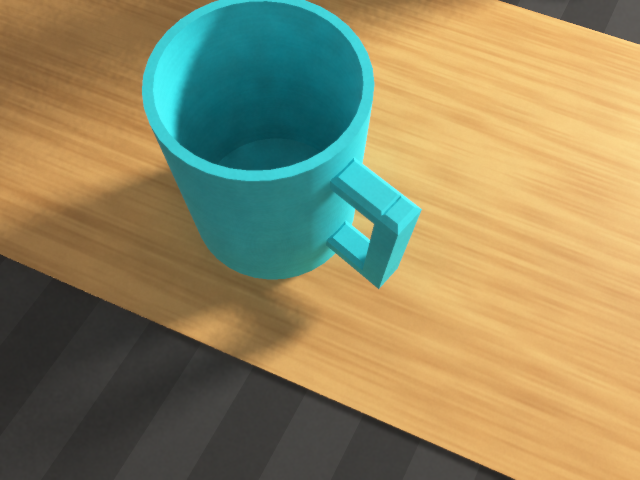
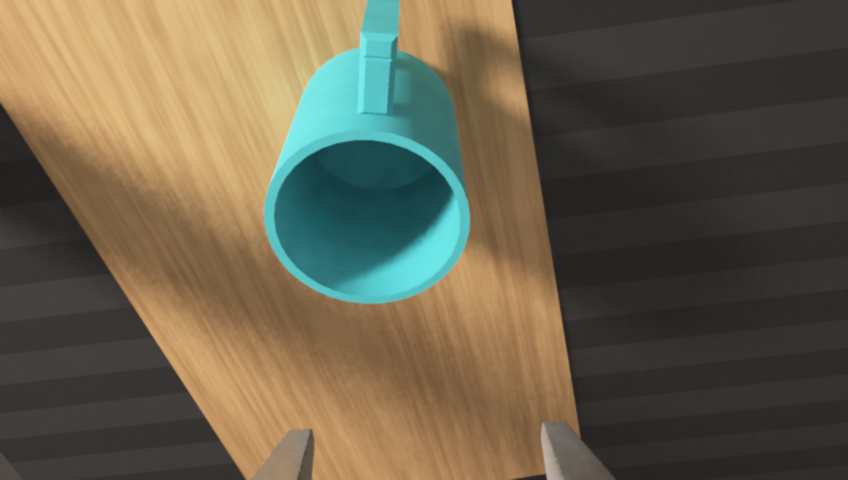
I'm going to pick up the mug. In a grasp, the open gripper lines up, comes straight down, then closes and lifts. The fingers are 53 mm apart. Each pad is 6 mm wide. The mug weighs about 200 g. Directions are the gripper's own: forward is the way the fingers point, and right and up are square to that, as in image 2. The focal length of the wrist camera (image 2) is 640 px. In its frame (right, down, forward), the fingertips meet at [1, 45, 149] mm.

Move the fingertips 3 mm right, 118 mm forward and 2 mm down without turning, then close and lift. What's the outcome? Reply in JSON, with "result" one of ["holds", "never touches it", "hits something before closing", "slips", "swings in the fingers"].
{"result": "holds"}

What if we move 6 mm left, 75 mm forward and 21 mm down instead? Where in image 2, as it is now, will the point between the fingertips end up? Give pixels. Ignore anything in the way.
[406, 299]

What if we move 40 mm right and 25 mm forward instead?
[575, 351]

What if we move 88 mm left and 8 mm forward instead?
[64, 417]
